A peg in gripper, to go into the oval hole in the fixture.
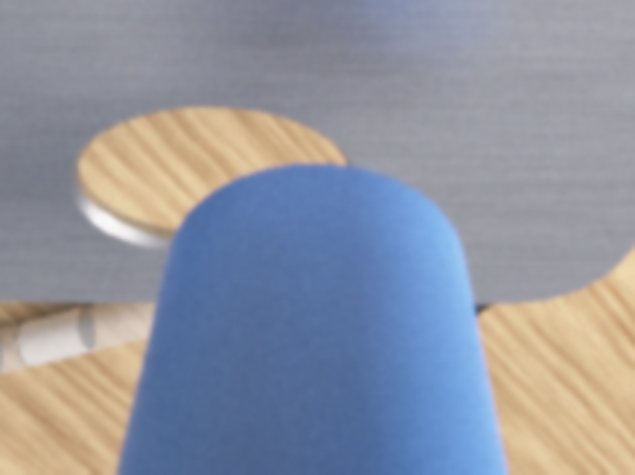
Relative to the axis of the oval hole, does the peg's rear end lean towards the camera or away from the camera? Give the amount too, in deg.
Towards, 27°
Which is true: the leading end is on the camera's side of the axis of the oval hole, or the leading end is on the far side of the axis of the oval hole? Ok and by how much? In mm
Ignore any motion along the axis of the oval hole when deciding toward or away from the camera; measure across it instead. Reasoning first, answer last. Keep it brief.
Leading end at [315, 262], oval hole at [213, 184]
Gap along the axis ≈ 16.0 mm
Pushed straight in, it lands at [315, 156]
Its miss has a component of 30.8 px towards the camera
Scale that way ≈ 5.55 px/mm
Offset = 30.8 / 5.55 = 5.5 mm
Answer: Camera's side, 5.5 mm
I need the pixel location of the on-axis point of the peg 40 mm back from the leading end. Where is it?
[312, 452]
